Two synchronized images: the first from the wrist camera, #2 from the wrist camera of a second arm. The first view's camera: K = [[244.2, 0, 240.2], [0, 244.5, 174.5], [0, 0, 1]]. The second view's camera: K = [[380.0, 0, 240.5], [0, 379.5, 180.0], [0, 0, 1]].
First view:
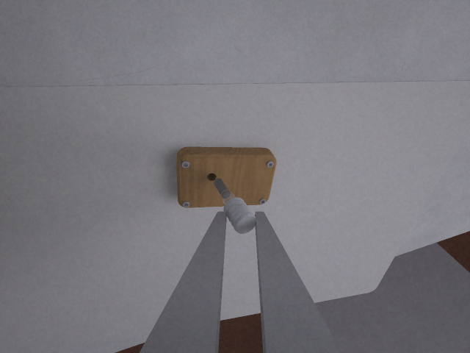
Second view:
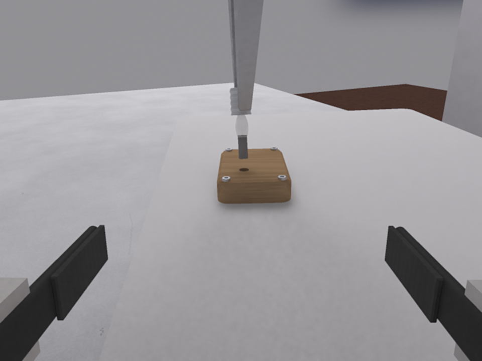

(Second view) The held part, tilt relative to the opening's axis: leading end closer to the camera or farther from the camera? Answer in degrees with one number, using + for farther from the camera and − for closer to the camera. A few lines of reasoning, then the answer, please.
If it were straight, the held part would be seen about 71° from end-on
It's seen about 85° from end-on
Its back end leans 85 - 71 = 14° farther from the camera, so its leading end points closer to the camera
Answer: -14

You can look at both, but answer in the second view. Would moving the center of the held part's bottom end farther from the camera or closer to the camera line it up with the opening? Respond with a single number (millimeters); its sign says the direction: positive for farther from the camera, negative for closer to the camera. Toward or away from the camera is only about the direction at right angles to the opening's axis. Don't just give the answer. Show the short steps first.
The second view: leading end at [243, 158], opening at [244, 169]
The first view: leading end at [217, 181], opening at [211, 177]
Let g be the gap along the axis, d the offset away from the second view's camera, and s the offset to the right in the second view
s ≈ -0.2 mm
In the second view it looks 6.6 mm out along the axis: 0.94 g + 0.35 d = 6.6
In the first view it looks 3.3 mm across the axis (right is positive): 0.98 d - 0.19 s = 3.3
Solving: g = 5.8 mm, d = 3.3 mm
Answer: -3.3
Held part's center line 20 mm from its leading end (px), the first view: [230, 200]
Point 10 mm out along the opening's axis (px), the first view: [213, 186]
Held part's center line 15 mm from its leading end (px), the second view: [242, 133]
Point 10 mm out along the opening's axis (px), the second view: [243, 153]
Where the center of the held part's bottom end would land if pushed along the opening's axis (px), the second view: [243, 167]
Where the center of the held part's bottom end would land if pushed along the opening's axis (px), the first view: [216, 176]
